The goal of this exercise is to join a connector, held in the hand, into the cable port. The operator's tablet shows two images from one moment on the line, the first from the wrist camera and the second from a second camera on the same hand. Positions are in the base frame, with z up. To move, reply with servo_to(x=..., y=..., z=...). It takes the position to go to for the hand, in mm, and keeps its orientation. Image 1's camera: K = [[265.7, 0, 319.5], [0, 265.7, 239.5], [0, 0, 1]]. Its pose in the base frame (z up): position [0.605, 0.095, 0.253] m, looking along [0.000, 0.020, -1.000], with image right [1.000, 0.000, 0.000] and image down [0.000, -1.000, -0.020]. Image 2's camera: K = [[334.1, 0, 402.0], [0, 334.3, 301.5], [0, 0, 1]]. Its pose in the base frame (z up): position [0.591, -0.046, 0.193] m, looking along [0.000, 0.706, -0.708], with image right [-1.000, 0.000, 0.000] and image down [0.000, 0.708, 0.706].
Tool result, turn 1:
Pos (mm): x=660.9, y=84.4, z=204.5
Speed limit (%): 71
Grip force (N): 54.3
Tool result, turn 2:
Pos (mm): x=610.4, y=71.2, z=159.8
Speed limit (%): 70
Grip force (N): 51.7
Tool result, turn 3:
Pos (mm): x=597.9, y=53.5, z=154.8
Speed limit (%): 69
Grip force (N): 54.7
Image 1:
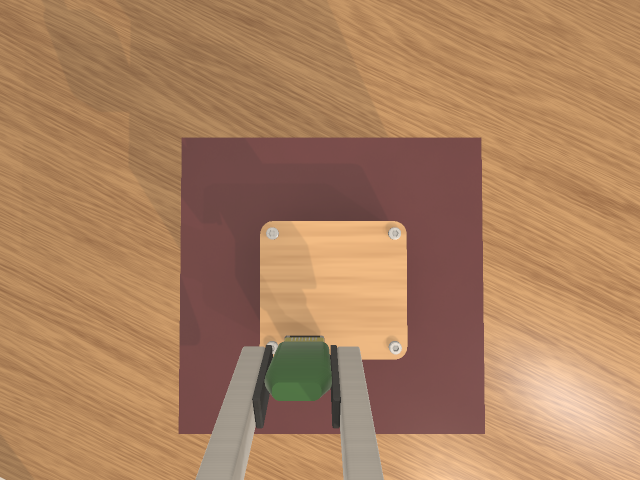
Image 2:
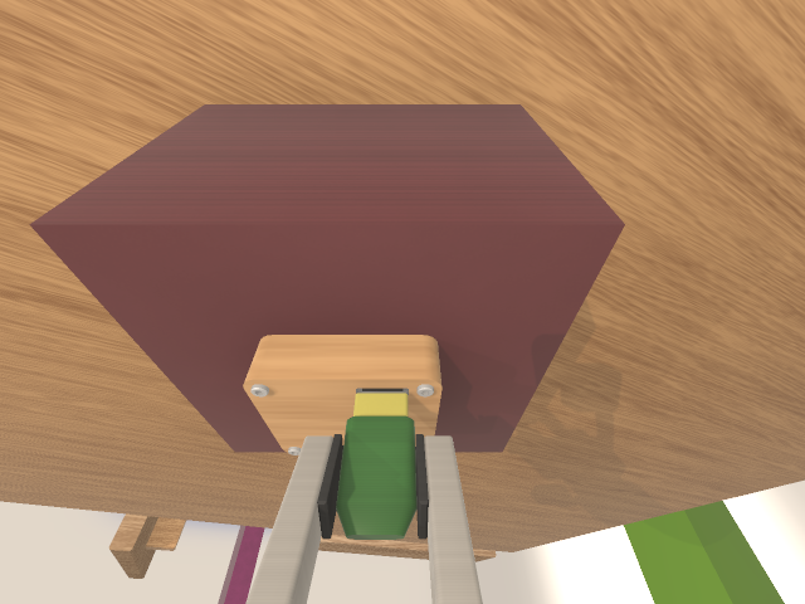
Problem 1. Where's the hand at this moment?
x=597.9, y=53.5, z=154.8

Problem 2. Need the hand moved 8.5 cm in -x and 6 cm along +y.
servo_to(x=512.9, y=113.5, z=154.8)

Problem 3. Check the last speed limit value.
69%
